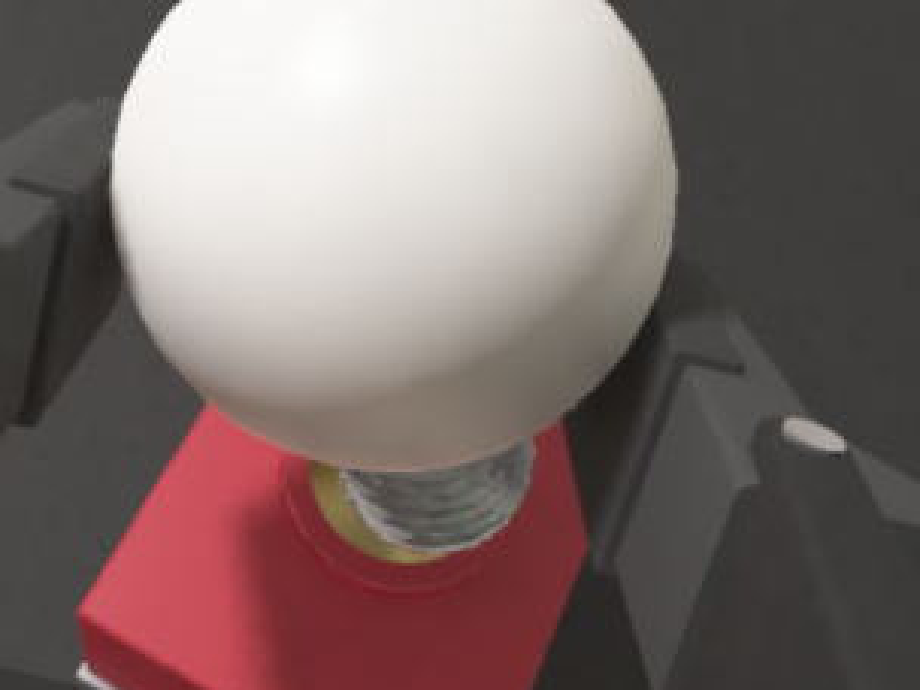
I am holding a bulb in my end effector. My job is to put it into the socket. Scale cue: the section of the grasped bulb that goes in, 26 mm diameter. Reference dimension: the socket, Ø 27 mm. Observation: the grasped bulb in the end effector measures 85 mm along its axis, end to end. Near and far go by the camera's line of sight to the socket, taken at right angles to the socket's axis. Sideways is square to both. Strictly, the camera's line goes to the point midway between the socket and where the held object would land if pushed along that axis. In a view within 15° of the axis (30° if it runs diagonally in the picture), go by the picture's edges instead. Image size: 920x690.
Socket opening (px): (403,465)
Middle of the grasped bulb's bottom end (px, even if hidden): (436,466)
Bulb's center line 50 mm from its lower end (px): (399,238)
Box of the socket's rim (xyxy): [309, 376, 496, 561]
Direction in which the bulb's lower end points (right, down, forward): [0.12, 0.65, 0.75]
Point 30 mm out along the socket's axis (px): (448,387)
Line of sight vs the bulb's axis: 27.5°
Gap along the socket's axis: 11.1 mm
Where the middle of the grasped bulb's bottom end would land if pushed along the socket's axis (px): (420,491)
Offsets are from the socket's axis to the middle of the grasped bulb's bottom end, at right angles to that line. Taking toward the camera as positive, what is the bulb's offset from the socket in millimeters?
1.9 mm
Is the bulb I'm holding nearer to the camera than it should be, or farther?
It's nearer than it should be.
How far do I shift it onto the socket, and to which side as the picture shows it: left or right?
3.8 mm to the left
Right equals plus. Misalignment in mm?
3.8 mm
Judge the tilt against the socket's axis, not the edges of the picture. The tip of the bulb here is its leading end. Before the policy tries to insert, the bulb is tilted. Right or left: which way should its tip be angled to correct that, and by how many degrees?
Left, 18.1 degrees
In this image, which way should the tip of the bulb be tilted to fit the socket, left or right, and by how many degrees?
Left, 18.1 degrees
